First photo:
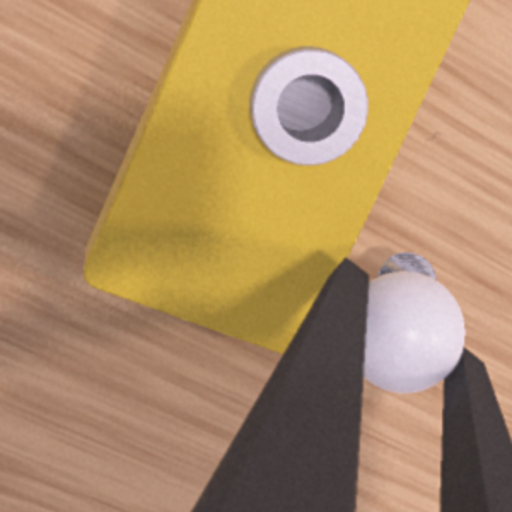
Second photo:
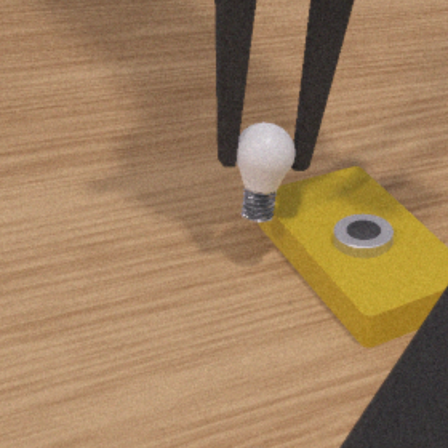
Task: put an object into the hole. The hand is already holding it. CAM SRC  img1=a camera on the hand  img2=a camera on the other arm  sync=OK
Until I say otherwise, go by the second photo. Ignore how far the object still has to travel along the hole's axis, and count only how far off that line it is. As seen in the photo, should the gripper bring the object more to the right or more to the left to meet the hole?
It should bring it more to the right.
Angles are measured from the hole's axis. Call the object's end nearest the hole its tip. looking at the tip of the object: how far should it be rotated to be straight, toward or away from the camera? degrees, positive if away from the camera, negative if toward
+14°
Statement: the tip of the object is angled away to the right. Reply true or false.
false
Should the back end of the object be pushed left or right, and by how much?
Left, 8°
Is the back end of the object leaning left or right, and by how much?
Right, 8°
